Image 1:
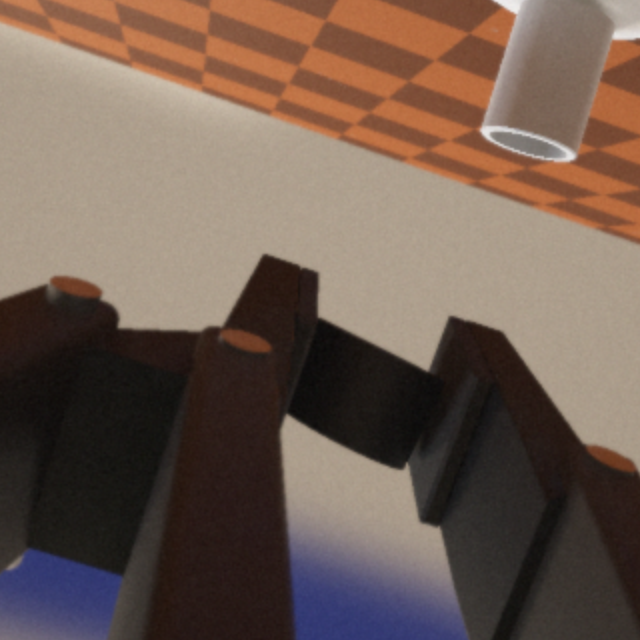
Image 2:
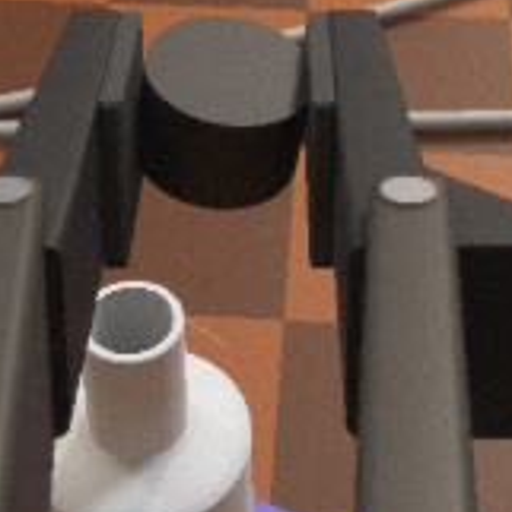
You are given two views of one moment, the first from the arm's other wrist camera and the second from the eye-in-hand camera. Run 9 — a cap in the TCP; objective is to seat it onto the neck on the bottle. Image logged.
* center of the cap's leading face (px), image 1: (381, 348)
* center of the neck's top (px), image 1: (527, 145)
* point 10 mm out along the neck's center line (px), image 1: (506, 214)
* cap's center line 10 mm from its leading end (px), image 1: (346, 419)
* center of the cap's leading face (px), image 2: (215, 152)
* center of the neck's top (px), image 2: (130, 319)
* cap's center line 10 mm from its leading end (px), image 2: (227, 84)
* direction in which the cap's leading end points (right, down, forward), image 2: [-0.15, 0.82, 0.54]
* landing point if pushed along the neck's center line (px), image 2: (220, 346)
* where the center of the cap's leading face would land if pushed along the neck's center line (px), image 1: (456, 113)

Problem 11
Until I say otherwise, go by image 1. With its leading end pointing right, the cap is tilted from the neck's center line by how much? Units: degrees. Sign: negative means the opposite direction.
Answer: 9

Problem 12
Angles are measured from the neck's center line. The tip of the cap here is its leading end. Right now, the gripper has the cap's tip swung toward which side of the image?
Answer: Right

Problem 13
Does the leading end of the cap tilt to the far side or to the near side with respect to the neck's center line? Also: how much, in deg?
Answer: 1° to the far side

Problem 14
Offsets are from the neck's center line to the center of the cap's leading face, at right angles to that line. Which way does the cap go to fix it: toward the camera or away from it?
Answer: Away from the camera, 6 mm.

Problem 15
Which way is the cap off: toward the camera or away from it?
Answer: Toward the camera, 6 mm.

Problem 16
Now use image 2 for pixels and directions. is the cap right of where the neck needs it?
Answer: yes

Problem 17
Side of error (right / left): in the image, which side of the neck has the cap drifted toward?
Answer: Right

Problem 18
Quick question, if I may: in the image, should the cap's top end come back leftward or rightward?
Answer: It should come back 9° leftward.

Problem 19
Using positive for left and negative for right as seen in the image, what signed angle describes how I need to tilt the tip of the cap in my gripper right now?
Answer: -9°
